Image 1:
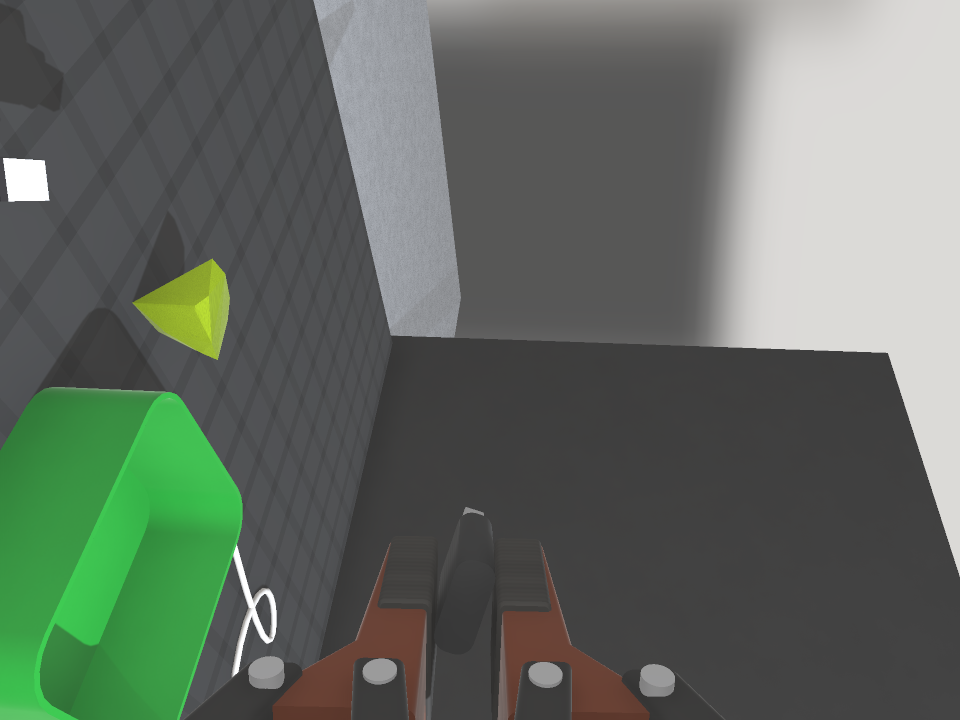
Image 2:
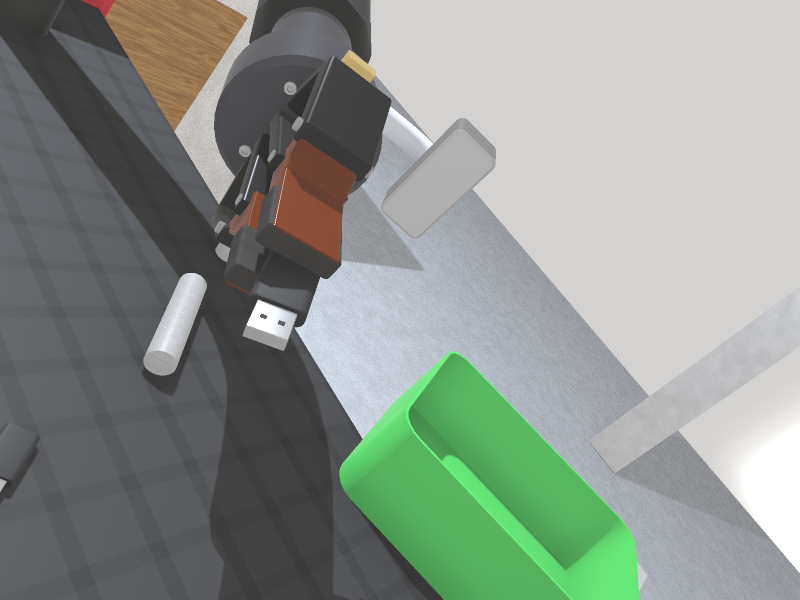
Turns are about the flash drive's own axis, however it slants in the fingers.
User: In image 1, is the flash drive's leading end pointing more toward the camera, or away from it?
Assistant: Away
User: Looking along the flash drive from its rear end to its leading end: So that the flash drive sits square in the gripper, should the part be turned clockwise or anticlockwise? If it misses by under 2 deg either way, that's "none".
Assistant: Anticlockwise
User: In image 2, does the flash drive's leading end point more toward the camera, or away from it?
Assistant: Toward
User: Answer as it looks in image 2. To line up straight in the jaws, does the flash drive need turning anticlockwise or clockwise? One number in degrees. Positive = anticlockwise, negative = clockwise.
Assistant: -16.9
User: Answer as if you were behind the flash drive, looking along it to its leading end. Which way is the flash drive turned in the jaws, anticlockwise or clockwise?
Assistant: Clockwise
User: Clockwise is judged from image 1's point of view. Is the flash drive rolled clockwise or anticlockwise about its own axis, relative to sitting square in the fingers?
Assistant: Clockwise
